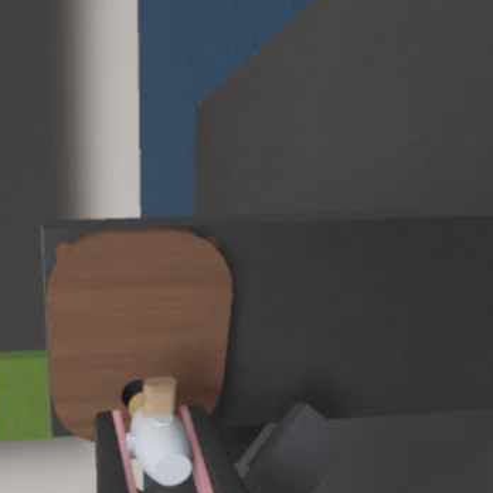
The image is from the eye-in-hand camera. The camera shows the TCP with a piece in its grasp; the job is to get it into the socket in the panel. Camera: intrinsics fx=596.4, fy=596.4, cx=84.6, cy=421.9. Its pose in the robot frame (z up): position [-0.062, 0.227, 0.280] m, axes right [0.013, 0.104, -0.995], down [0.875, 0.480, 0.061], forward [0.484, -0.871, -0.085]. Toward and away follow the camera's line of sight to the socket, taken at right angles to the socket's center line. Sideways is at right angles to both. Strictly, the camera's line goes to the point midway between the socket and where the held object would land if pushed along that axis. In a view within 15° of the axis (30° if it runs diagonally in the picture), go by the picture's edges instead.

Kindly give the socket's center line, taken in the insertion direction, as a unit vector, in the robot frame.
[0.00, -1.00, 0.00]
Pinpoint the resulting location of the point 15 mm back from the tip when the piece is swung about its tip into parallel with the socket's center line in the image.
(155, 433)
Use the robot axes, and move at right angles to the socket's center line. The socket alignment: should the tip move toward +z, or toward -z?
-z
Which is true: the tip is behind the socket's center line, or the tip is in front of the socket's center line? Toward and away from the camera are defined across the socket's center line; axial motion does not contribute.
In front
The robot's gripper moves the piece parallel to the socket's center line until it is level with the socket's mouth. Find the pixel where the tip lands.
(135, 383)
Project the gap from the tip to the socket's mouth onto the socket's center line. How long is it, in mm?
14 mm
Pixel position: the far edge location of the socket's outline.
(143, 408)
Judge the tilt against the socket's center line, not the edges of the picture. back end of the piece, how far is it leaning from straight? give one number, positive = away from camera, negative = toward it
+2.8°
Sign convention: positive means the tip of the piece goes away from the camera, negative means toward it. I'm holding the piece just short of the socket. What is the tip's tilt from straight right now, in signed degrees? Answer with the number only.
-2.8
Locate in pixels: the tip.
(144, 405)
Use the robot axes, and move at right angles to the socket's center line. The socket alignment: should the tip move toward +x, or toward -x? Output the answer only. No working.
+x
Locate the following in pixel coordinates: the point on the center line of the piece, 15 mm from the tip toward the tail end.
(157, 435)
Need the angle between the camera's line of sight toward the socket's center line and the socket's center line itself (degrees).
28.4
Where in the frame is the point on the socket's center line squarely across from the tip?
(147, 418)
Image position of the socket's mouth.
(137, 395)
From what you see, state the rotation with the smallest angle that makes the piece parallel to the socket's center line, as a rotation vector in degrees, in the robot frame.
[1, 0, 2]
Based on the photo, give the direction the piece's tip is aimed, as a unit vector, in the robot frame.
[-0.04, -1.00, 0.03]
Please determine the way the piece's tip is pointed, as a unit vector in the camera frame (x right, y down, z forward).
[-0.13, -0.51, 0.85]
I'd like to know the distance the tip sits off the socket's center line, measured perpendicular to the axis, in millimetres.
4
